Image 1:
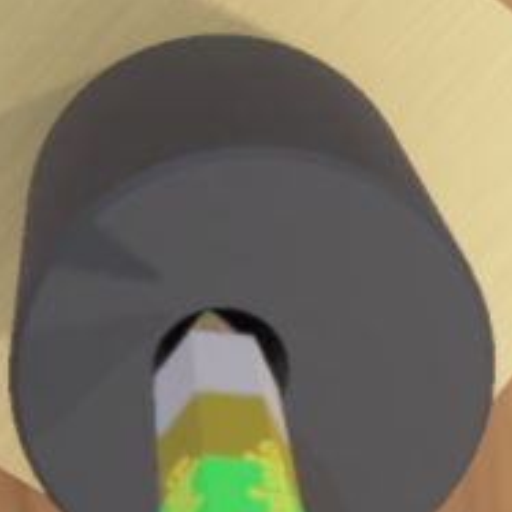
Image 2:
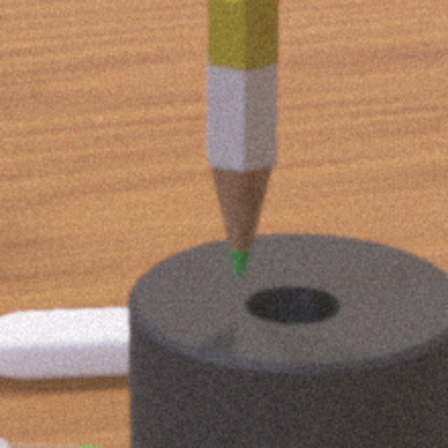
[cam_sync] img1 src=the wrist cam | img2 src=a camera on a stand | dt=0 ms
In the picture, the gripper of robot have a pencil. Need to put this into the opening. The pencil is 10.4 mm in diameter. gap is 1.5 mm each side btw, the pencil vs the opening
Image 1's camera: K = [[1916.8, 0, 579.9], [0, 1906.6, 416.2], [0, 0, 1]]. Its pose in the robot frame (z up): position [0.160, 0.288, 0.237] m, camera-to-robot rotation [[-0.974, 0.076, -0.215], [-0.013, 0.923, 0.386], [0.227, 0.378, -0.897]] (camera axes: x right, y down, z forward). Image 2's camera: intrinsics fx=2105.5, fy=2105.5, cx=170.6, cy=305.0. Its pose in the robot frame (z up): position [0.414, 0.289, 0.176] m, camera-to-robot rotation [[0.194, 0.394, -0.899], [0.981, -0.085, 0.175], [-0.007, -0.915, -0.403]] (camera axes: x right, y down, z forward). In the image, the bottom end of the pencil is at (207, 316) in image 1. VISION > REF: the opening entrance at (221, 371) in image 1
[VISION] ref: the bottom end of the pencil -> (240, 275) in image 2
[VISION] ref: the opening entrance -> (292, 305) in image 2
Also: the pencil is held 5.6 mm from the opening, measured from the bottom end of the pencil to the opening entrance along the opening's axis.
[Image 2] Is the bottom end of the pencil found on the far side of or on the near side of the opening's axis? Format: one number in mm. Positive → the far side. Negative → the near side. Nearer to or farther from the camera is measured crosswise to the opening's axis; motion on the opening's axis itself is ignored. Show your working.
Image 2: leading end at (240, 275), opening at (292, 305)
Image 1: leading end at (207, 316), opening at (221, 371)
Let g be the gap along the axis, d the offset away from image 2's camera, and s the offset to the right in image 2
s ≈ -7.3 mm
In image 2 it looks 3.9 mm out along the axis: 0.92 g + 0.4 d + 0.01 s = 3.9
In image 1 it looks -0.4 mm across the axis (right is positive): 0.94 d - 0.33 s = -0.4
Solving: g = 5.6 mm, d = -3.0 mm
Answer: -3.0
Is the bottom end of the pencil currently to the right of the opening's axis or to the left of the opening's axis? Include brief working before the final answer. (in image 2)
Leading end at (240, 275), opening at (292, 305)
Gap along the axis ≈ 5.6 mm
Pushed straight in, it lands at (240, 312)
Its miss has a component of 52.7 px left
Scale that way ≈ 7.23 px/mm
Offset = 52.7 / 7.23 = 7.3 mm
Answer: Left
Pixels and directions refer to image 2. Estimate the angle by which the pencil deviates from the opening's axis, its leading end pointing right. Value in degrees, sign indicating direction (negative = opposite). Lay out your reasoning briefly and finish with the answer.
Leading end at (240, 275)
30 mm back along its center line: (242, 65)
If it were straight, that would be at (241, 65)
The difference has a component of 0.8 px right
At about 7.63 px/mm, that's 0.8 / 7.63 = 0.1 mm
Its tail end leans asin(0.1 / 30) = 0° that way
Answer: 0
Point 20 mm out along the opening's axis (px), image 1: (234, 451)
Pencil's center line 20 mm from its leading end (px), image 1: (217, 394)
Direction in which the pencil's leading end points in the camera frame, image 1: [-0.22, -0.38, 0.90]
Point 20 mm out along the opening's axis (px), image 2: (295, 169)
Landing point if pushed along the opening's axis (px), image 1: (204, 297)
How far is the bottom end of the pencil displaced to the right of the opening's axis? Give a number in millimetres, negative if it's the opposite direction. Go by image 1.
-0.4
